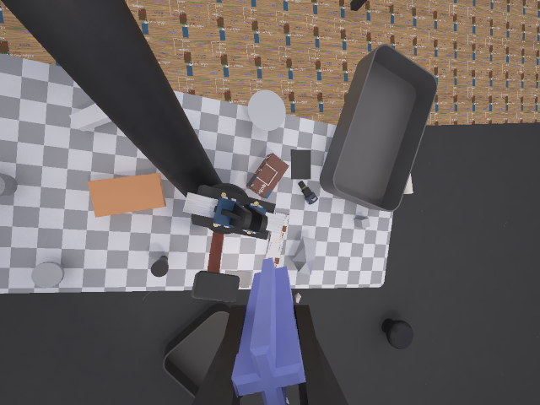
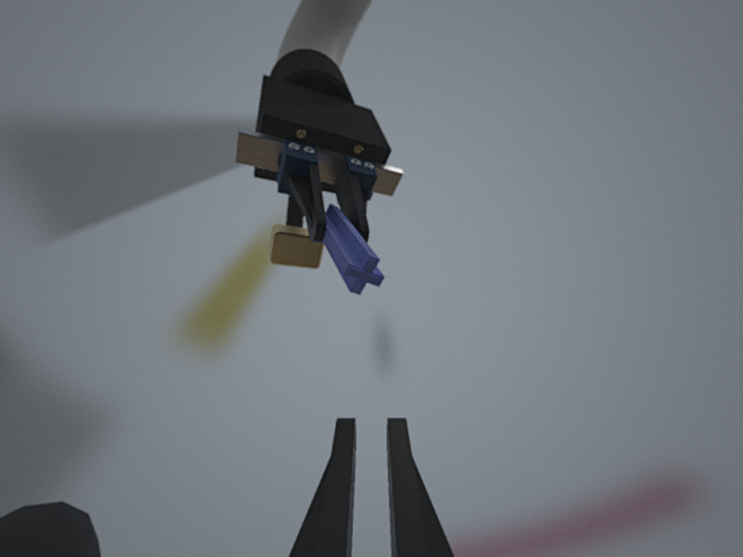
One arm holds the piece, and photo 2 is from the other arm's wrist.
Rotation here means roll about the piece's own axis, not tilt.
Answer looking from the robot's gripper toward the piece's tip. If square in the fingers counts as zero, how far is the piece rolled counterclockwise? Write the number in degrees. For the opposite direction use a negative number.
14
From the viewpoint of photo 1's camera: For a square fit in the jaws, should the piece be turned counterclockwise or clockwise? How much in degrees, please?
14 deg clockwise
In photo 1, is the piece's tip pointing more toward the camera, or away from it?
away
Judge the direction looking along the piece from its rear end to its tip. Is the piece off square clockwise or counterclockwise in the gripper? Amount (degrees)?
14 deg counterclockwise
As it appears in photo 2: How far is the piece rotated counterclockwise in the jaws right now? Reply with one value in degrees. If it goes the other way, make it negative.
-14
